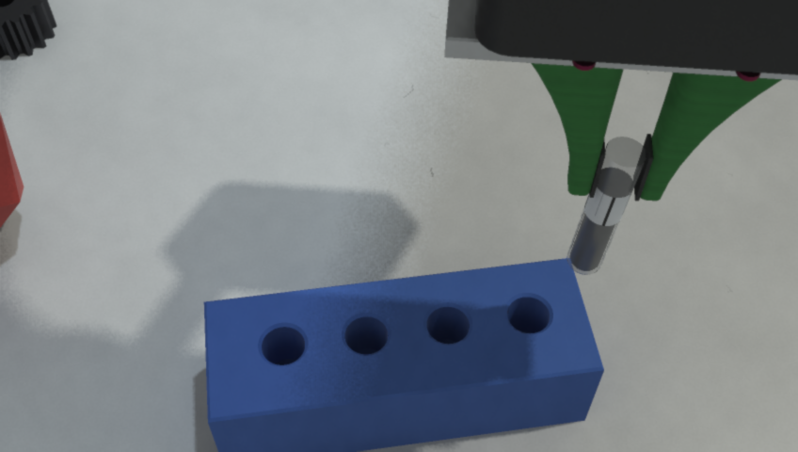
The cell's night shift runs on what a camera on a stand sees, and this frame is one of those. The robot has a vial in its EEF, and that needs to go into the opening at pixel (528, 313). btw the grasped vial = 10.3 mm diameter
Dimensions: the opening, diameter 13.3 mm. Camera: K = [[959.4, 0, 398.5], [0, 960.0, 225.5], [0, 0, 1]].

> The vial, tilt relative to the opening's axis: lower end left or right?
Left
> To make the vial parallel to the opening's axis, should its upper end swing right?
No
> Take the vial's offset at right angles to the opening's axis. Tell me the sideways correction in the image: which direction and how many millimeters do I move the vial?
Left, 11.9 mm
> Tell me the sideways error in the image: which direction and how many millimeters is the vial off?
Right, 11.9 mm
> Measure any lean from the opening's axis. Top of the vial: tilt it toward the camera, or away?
Toward
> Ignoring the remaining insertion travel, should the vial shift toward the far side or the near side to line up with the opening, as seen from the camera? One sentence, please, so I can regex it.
It should shift toward the near side.
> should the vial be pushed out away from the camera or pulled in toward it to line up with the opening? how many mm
pulled in toward the camera, 5.2 mm
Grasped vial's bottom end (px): [583, 261]
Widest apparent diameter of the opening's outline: 43 px
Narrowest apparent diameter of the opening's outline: 36 px
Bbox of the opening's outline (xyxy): [507, 295, 550, 332]
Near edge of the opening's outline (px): [524, 331]
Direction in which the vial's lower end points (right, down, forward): [-0.07, 0.61, 0.79]
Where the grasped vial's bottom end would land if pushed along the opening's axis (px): [569, 309]
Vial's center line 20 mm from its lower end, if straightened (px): [595, 220]
